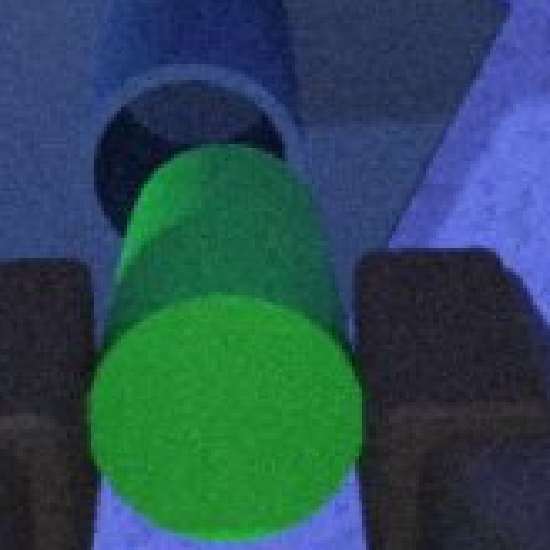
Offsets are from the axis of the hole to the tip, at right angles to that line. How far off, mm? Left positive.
-2.8 mm
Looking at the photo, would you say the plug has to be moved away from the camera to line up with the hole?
Yes
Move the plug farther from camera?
Yes
